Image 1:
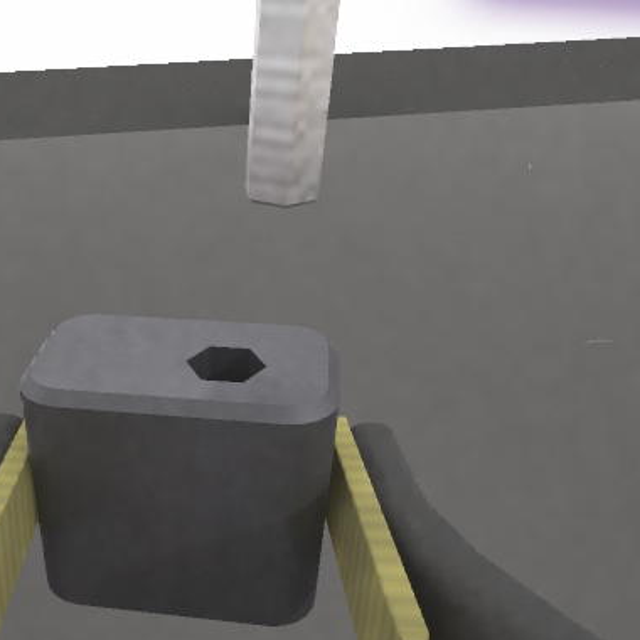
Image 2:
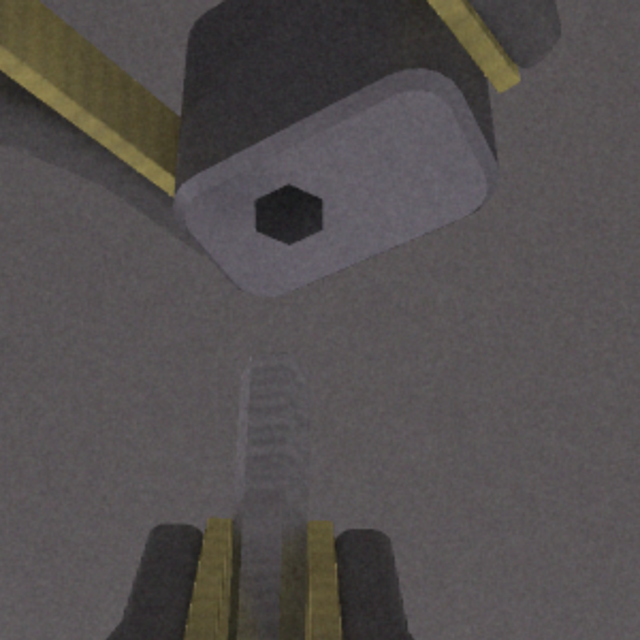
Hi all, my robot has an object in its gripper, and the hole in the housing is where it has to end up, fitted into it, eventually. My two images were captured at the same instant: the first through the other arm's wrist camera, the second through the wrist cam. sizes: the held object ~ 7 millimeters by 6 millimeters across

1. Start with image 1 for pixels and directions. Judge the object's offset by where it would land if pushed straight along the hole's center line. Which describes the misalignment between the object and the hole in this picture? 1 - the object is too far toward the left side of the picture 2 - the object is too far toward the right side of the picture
2
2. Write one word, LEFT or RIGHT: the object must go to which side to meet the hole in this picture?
LEFT
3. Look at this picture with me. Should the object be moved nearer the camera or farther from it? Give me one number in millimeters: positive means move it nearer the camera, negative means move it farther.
+4 mm
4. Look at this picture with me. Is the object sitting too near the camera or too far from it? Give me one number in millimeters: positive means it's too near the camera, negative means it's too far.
-4 mm
